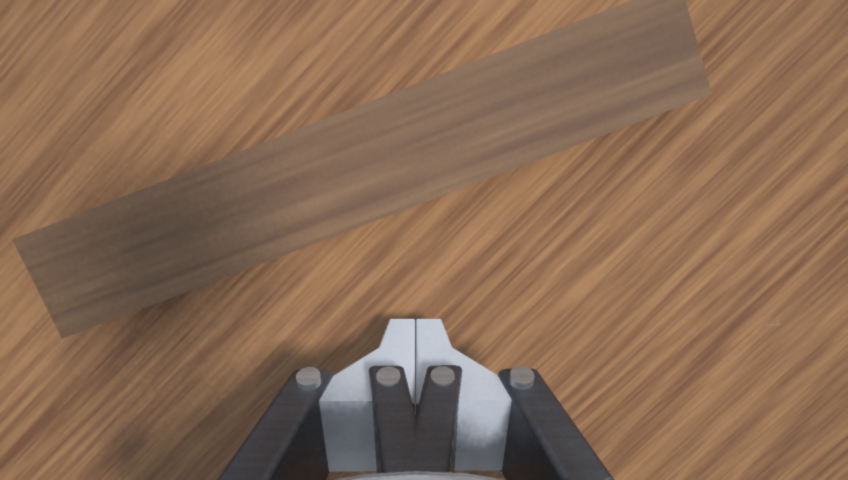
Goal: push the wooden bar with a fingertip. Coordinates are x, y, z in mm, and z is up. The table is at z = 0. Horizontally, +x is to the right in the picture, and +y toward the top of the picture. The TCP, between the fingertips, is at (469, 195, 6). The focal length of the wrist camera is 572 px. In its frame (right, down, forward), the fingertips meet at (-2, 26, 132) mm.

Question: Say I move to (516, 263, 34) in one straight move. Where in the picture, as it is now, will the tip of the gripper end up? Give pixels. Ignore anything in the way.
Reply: (697, 19)

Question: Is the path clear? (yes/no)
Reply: yes
